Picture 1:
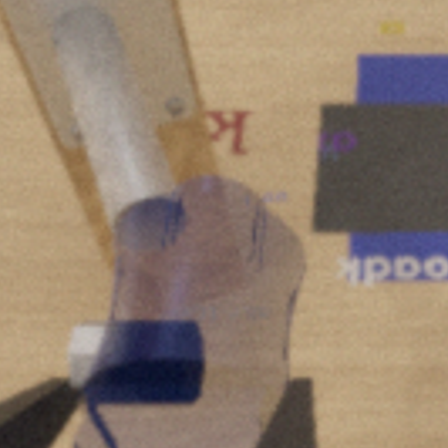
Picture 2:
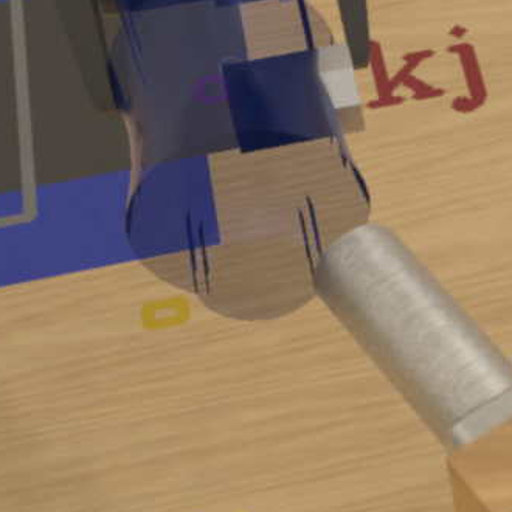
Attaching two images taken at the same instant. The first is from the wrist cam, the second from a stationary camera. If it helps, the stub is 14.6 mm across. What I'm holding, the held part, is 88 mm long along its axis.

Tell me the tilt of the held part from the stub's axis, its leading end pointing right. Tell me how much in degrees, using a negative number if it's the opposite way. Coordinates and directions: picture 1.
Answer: 23
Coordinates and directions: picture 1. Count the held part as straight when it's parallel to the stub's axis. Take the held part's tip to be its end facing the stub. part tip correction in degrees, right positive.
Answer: -23
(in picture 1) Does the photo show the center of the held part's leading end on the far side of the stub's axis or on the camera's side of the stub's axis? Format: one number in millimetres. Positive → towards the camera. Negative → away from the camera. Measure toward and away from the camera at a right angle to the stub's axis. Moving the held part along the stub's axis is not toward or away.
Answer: 2
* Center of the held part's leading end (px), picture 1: (219, 208)
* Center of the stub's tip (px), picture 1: (150, 224)
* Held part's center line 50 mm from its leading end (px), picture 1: (184, 435)
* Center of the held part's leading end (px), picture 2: (260, 279)
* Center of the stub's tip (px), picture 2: (356, 263)
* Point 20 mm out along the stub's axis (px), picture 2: (287, 183)
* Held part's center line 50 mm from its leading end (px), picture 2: (222, 49)
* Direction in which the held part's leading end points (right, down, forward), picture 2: [0.26, 0.76, -0.60]
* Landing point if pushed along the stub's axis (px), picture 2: (273, 295)
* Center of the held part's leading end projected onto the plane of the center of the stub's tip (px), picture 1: (214, 195)
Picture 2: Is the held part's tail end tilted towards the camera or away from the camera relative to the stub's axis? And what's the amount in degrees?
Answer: Away, 7°
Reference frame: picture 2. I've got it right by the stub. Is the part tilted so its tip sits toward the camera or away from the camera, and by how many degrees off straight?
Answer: Tip toward the camera, 7°
